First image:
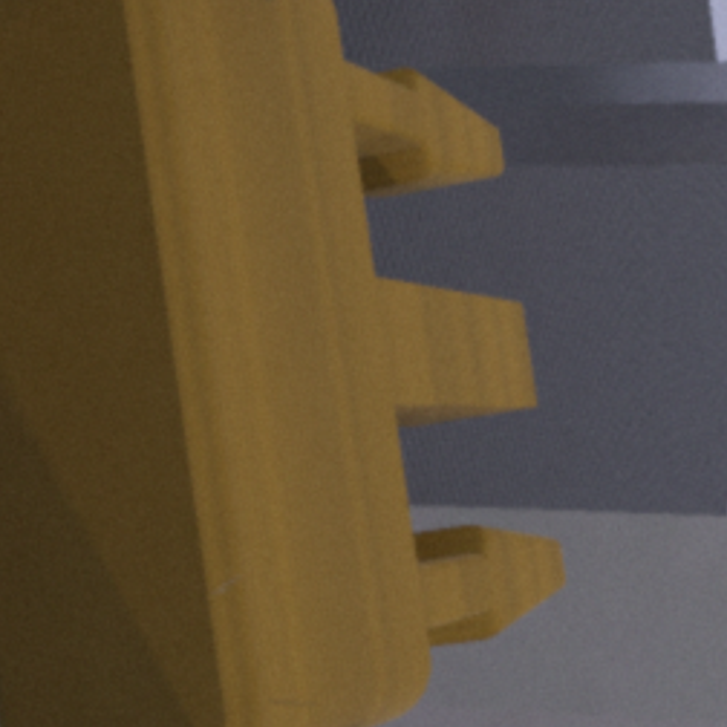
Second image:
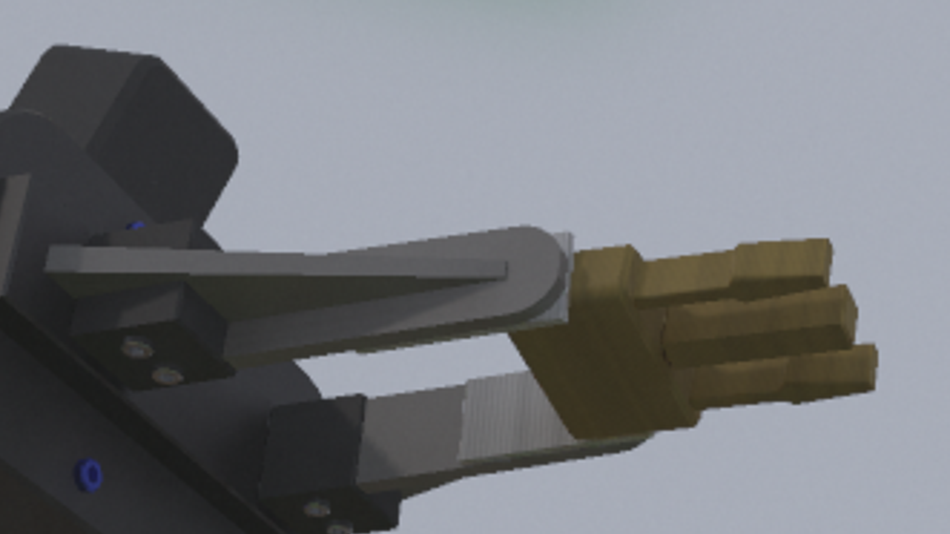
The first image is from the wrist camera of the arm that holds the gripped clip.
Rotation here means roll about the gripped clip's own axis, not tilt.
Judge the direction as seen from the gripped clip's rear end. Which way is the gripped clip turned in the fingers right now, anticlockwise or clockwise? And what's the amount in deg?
anticlockwise, 10°
